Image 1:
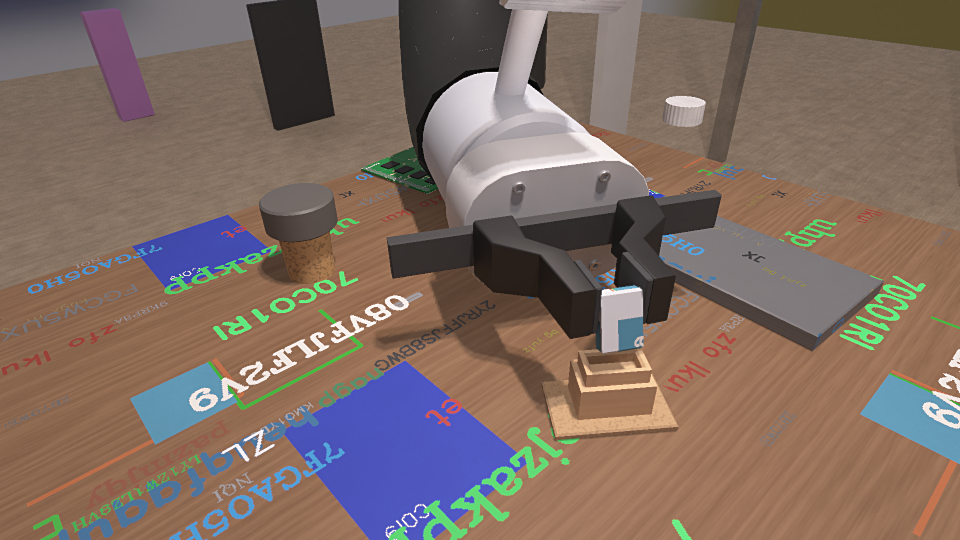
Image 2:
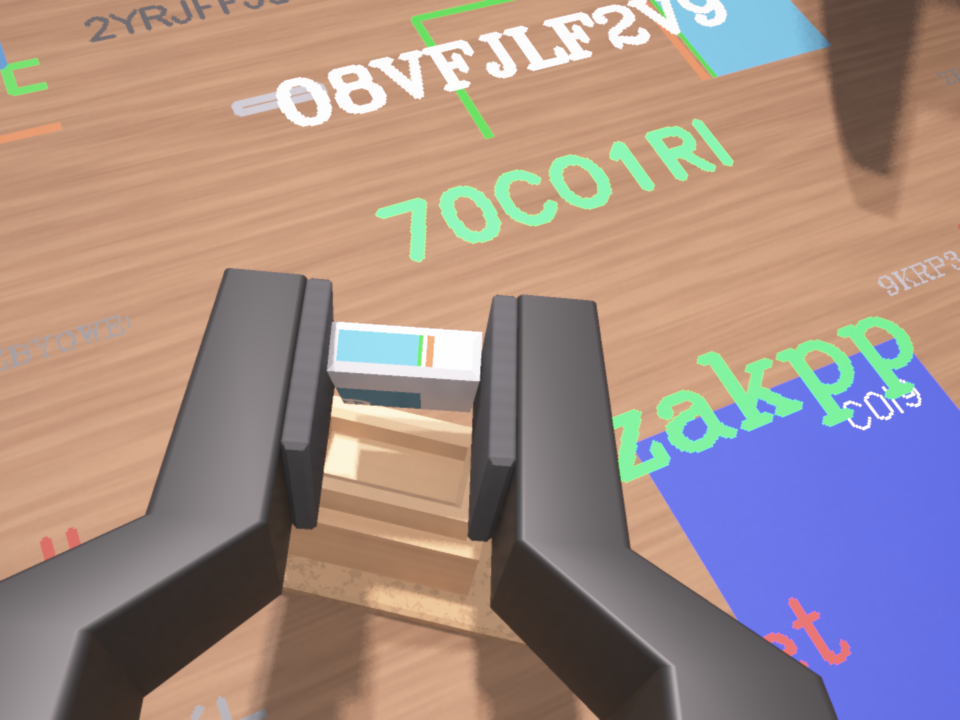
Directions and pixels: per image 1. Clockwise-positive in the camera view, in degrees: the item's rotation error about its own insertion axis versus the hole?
-10°
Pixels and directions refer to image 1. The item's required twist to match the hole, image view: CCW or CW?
CW
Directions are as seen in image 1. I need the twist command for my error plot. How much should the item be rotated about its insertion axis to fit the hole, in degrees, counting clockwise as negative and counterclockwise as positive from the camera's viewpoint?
-10°
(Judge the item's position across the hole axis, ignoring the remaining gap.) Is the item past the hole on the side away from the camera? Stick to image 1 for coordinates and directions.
No
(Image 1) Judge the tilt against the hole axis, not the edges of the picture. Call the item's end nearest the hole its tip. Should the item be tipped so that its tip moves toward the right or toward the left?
Its tip should move toward the left.
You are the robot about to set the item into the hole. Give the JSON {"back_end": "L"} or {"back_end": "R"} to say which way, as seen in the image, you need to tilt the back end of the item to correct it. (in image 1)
{"back_end": "R"}
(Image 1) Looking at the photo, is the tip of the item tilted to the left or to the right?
To the right.
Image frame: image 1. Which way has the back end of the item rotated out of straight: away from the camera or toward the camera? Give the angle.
Away from the camera, 18°
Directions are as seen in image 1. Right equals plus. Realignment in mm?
-1.2 mm
